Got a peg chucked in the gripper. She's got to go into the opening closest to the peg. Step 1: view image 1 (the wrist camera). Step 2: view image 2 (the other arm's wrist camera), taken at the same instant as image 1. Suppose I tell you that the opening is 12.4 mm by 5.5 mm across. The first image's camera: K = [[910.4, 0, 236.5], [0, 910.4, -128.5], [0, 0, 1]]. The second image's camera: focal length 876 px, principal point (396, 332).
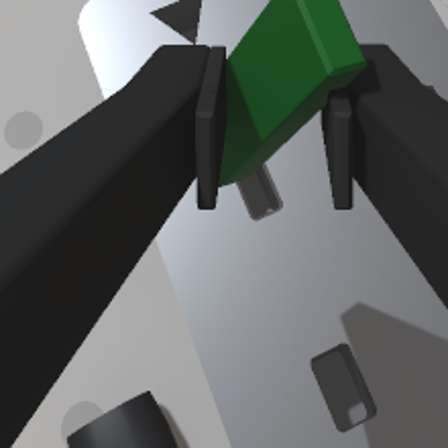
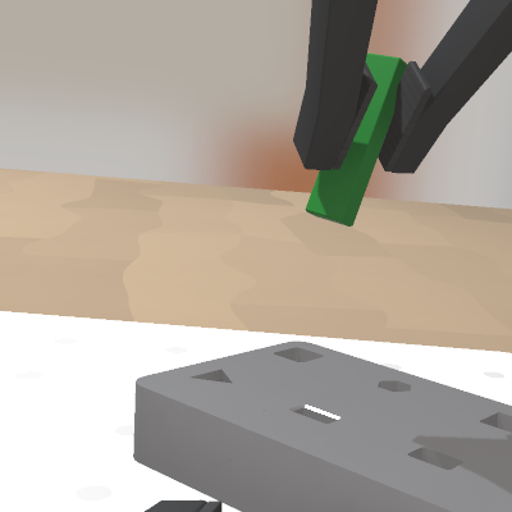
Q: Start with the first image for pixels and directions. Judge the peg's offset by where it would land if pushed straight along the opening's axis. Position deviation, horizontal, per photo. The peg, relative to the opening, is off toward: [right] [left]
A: Left
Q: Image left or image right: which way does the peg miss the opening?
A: Image left
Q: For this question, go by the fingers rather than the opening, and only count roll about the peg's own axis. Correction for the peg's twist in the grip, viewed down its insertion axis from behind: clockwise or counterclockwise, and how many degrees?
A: Clockwise 22°
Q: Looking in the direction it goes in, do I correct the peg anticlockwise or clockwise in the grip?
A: clockwise
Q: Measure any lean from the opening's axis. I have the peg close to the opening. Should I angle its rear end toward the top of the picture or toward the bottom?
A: Bottom
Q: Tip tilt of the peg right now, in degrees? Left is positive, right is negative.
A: +19°
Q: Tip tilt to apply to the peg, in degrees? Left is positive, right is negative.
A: -19°
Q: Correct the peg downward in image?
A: No
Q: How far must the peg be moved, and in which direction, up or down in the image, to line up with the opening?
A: 7.1 mm up
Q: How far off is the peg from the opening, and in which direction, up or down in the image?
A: 7.1 mm down
